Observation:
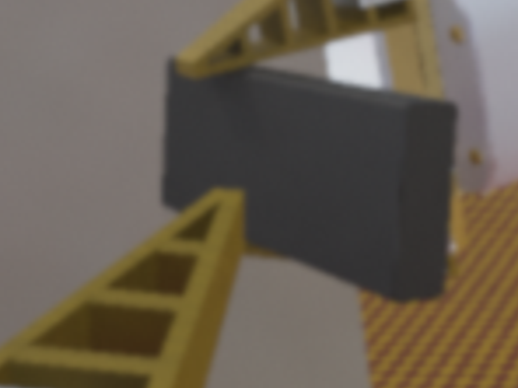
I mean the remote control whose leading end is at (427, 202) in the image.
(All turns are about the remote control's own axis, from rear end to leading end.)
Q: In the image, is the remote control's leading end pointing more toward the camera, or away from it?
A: toward

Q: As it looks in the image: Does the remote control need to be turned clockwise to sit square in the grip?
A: no

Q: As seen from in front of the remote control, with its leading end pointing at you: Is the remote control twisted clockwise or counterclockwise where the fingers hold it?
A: clockwise
